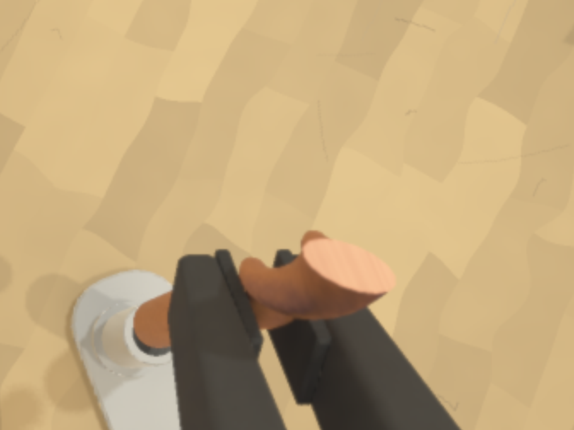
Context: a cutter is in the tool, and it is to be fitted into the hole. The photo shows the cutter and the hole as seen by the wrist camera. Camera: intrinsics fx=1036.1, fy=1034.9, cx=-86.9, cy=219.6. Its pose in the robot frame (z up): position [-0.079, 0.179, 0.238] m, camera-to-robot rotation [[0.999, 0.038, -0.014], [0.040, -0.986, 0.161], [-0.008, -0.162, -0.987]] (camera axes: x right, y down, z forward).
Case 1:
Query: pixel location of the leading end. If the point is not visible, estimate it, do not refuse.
[156, 323]
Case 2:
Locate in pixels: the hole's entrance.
[155, 333]
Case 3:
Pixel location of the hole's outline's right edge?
[178, 333]
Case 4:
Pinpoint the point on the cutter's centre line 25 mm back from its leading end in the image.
[183, 315]
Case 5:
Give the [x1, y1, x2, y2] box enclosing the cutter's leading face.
[137, 304, 176, 343]
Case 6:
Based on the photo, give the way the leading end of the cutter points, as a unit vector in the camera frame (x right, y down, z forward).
[0.04, 0.15, 0.99]
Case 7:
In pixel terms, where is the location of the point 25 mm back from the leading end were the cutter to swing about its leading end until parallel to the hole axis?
[188, 314]
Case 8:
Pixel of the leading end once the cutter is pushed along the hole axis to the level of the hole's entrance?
[136, 329]
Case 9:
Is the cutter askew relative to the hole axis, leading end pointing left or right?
Right
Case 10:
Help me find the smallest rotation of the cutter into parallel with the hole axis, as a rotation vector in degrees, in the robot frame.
[0, 2, 0]
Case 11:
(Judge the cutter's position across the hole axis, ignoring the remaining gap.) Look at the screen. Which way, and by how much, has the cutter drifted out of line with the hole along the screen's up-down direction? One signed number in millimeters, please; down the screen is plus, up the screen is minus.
-0.8 mm
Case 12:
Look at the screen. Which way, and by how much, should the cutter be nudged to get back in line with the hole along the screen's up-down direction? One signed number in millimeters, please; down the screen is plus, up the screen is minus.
+0.8 mm
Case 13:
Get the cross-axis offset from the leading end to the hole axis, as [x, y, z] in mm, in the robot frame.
[4.0, -0.7, 0.0]
